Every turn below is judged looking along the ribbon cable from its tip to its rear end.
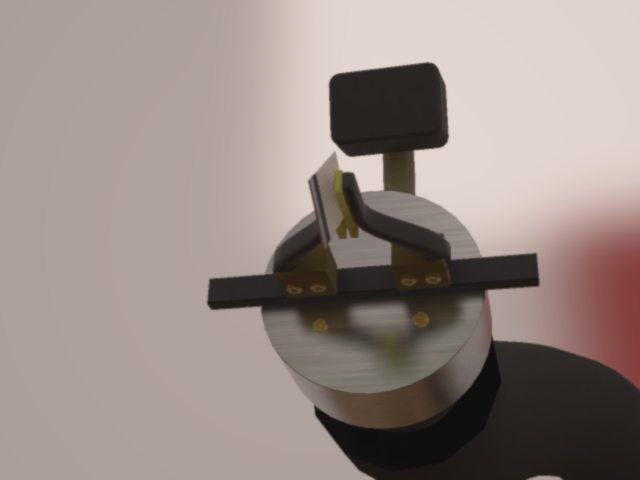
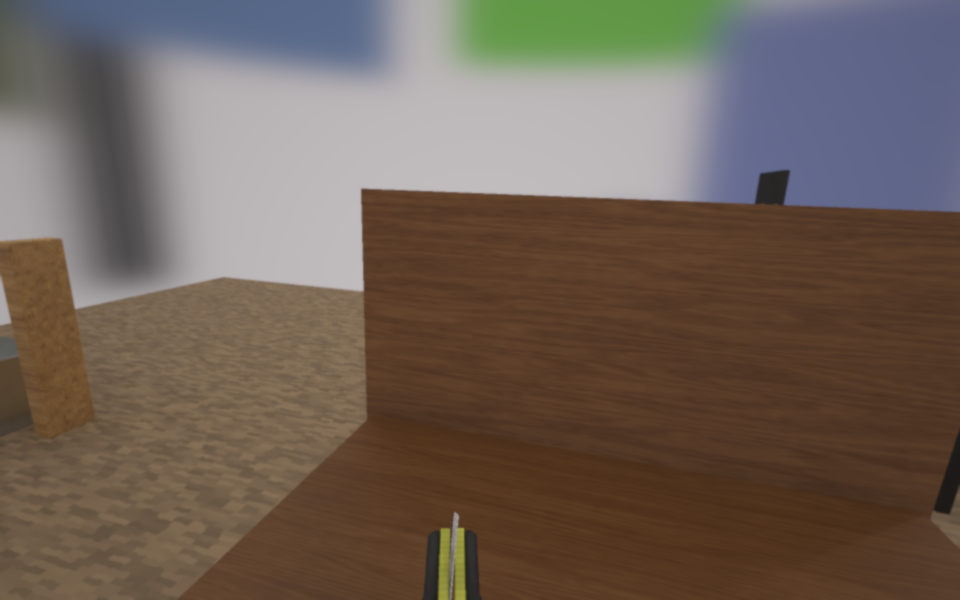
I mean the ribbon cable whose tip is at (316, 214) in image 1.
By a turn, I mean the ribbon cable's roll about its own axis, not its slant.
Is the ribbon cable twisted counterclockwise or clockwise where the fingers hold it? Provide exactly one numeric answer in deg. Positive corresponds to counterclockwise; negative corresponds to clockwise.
5.2
